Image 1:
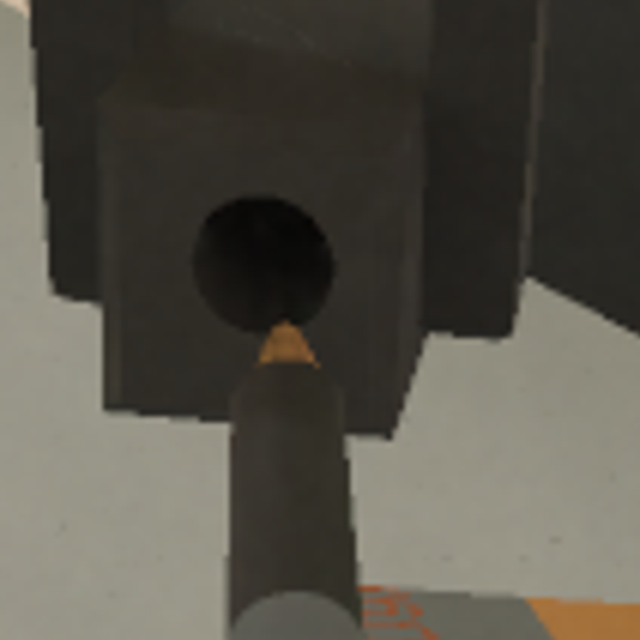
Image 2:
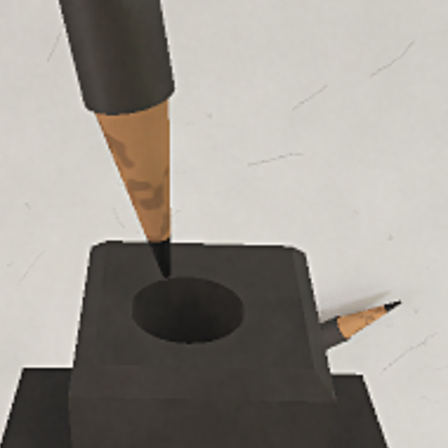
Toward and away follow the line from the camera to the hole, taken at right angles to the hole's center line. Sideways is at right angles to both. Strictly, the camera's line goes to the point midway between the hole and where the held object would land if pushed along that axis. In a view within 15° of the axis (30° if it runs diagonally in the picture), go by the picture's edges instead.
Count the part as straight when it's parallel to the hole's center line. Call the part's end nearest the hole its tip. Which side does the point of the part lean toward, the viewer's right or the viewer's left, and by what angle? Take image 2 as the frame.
The viewer's right, 11°
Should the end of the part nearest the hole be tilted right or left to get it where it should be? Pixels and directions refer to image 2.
left
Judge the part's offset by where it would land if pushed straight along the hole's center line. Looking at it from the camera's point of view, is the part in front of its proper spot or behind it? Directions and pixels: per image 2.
behind
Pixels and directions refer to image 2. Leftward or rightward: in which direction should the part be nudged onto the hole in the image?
Rightward
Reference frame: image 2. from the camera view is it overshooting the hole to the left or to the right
to the left
